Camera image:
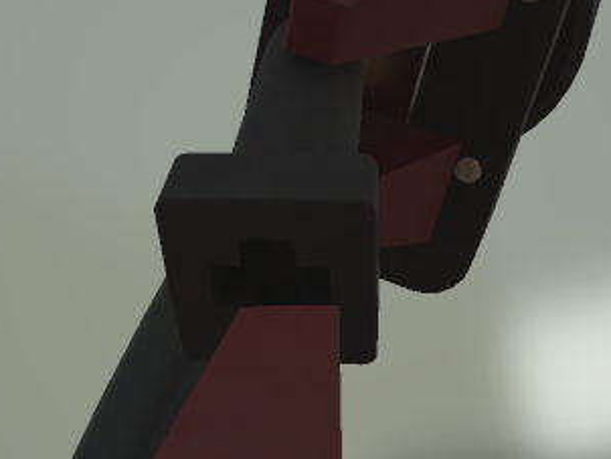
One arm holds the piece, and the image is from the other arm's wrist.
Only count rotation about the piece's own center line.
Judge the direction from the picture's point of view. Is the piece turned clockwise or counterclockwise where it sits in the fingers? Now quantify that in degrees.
14.8 degrees counterclockwise
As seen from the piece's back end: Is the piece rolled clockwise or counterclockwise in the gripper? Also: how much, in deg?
14.8 degrees clockwise
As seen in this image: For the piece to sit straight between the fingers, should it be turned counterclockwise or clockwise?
clockwise
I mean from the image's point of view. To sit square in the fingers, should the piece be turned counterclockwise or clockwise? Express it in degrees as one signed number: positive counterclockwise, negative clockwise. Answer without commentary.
-14.8
